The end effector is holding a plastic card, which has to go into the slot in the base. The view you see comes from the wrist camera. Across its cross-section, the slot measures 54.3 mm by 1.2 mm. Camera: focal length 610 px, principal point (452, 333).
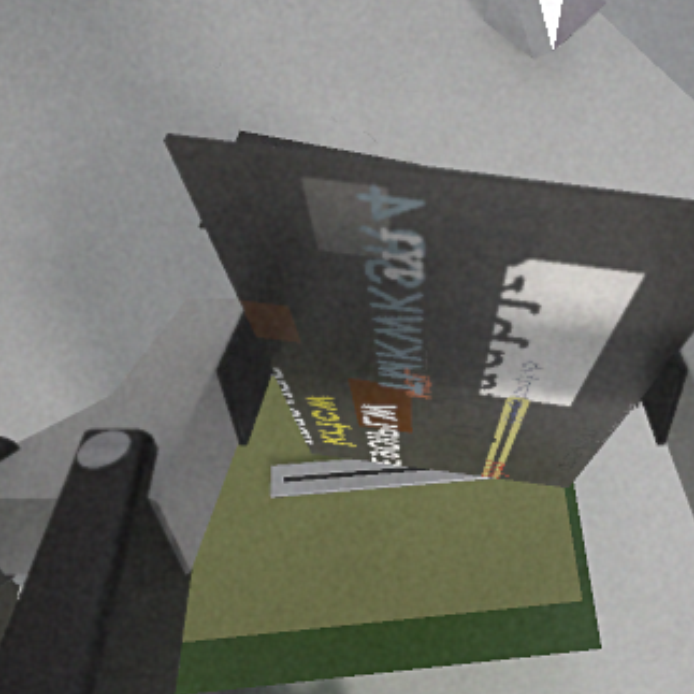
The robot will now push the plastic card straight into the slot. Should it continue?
No. Tilt the plastic card's tail end 6.0° down in the image, pivoting on its lower end. Roll it 12.5° counterclockwise, as seen from its tail end. Move the plastic card 8.9 mm left and 3.1 mm up in the image. Then push it straight in.
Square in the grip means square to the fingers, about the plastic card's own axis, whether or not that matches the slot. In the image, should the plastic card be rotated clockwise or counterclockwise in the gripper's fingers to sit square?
counterclockwise
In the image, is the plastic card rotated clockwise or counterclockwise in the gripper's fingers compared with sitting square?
clockwise
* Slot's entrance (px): (400, 469)
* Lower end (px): (439, 469)
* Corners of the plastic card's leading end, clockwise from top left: (319, 450), (561, 483), (561, 487), (318, 454)
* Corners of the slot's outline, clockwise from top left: (288, 476), (508, 458), (508, 463), (288, 481)
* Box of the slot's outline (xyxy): [288, 458, 508, 481]
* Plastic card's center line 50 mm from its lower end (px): (451, 361)
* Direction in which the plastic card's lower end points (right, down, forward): [-0.05, 0.49, 0.87]
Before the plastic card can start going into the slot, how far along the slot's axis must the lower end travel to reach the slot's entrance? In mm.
Hard to tell when looking along the axis: roughly 5 to 20 mm. A side view would settle it.
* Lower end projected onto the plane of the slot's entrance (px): (437, 483)
